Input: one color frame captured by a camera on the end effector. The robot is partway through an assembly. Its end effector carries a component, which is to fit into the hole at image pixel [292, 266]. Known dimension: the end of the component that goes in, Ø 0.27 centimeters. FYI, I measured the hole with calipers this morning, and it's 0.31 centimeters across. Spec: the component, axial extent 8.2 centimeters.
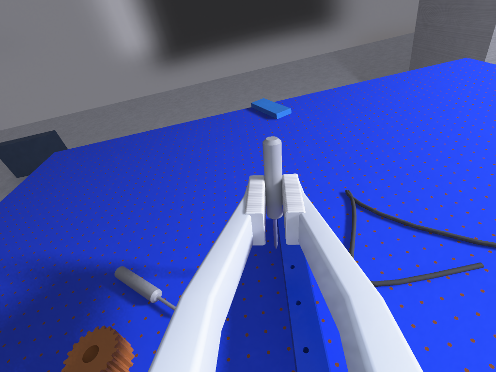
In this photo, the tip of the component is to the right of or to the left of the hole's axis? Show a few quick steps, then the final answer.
Bottom at (276,248), hole at (292,266)
Gap along the axis ≈ 6.3 mm
Pushed straight in, it lands at (277,254)
Its miss has a component of 12.6 px to the left
Scale that way ≈ 1.43 px/mm
Offset = 12.6 / 1.43 = 8.8 mm
=> Left

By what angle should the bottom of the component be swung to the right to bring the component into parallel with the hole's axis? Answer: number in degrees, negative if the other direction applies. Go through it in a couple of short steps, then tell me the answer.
Bottom at (276,248)
50 mm back along its center line: (273,188)
If it were straight, that would be at (264,194)
The difference has a component of 10.1 px to the right
At about 1.66 px/mm, that's 10.1 / 1.66 = 6.1 mm
Its top leans asin(6.1 / 50) = 7° that way, so its bottom points to the left
=> 7

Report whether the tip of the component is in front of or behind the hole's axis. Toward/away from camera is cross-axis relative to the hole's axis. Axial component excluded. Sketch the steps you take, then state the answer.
Bottom at (276,248), hole at (292,266)
Gap along the axis ≈ 6.3 mm
Pushed straight in, it lands at (277,254)
Its miss has a component of 14.6 px away from the viewer
Scale that way ≈ 1.18 px/mm
Offset = 14.6 / 1.18 = 12.4 mm
=> Behind

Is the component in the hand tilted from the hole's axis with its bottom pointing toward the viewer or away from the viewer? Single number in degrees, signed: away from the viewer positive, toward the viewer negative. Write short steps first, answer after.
If it were straight, the component would be seen about 40° from end-on
It's seen about 46° from end-on
Its top leans 46 - 40 = 6° away from the viewer, so its bottom points toward the viewer
=> -6
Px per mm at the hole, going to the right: 1.5
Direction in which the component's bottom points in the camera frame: [0.08, 0.86, 0.51]
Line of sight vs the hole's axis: 36 degrees
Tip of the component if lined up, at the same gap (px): (291,261)
